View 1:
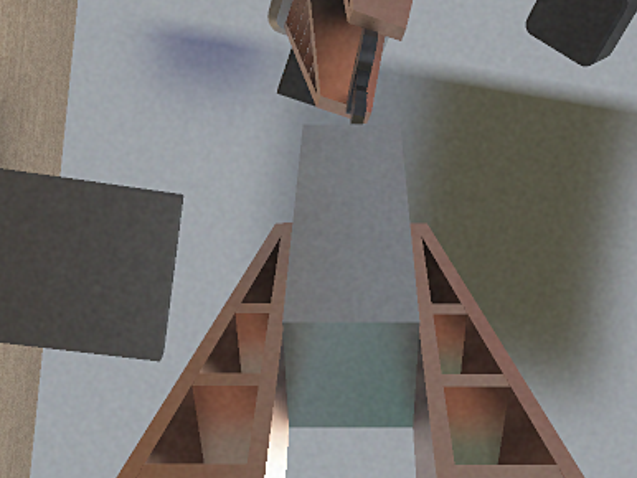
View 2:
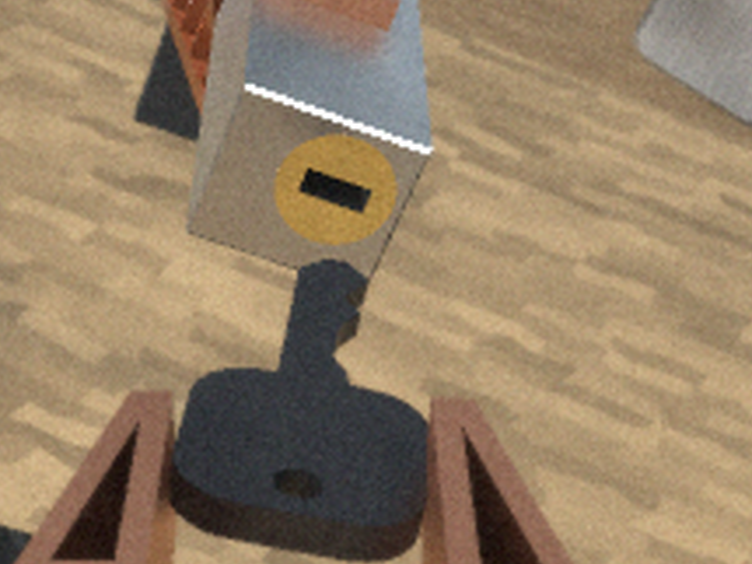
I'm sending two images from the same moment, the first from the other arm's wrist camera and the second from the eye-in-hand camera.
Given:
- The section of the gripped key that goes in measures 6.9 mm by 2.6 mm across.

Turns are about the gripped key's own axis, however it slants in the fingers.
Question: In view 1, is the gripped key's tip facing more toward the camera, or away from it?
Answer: Toward
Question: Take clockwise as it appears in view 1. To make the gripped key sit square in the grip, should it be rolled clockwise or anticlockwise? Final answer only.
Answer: Clockwise
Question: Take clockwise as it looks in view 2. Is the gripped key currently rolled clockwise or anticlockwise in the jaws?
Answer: Clockwise
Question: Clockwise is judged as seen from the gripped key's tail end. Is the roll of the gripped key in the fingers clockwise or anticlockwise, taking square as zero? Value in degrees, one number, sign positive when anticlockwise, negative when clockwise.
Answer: -8
